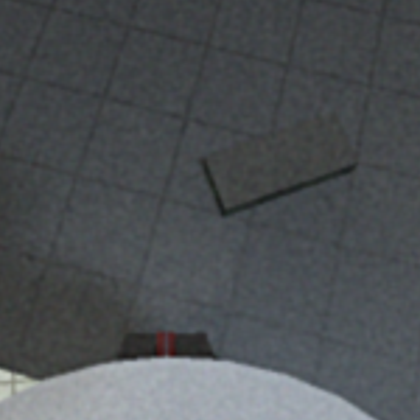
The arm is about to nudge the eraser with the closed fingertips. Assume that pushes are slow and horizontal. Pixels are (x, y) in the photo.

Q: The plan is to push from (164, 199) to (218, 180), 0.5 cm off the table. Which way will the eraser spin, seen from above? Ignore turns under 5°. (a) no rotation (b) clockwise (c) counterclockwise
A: a
